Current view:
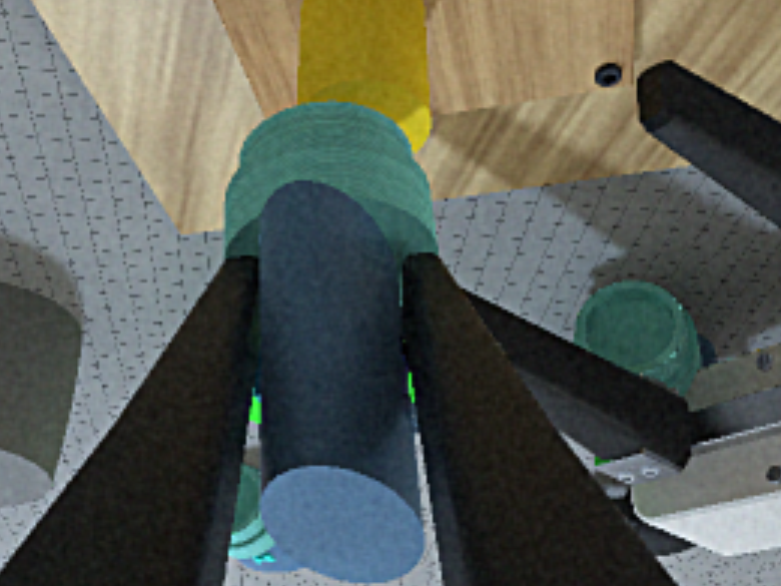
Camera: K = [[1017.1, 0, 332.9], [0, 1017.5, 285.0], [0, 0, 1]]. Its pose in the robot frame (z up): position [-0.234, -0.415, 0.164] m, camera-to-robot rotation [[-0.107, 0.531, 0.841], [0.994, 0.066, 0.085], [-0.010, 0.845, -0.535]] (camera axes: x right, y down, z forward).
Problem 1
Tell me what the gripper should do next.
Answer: Swing the held component's back end 3.2° left and 3.1° to the far side, pivoting on its leading end. Move the held component 6.8 mm right and 3.6 mm to the far side. Then guide it straight on.

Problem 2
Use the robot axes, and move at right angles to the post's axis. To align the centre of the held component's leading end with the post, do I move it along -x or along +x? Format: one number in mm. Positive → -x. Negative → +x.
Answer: -2.8

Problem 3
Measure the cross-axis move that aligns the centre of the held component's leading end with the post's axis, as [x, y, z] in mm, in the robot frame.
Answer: [2.8, 7.1, 0.0]

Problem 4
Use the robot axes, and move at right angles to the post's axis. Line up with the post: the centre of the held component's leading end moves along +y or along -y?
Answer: +y

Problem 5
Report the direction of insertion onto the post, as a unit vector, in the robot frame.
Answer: [0.00, 0.00, -1.00]

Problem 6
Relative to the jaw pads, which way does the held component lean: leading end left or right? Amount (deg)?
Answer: 2.6° left

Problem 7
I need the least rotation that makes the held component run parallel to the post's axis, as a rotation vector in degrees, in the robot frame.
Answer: [3, 3, 0]
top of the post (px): [363, 126]
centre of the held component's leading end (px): [325, 163]
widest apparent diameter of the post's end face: 135 px
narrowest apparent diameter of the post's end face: 89 px
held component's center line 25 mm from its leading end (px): [332, 277]
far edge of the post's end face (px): [362, 169]
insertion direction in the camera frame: [0.01, -0.85, 0.53]
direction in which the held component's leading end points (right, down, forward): [-0.05, -0.81, 0.58]
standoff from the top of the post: 11.7 mm
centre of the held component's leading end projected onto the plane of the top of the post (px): [326, 113]
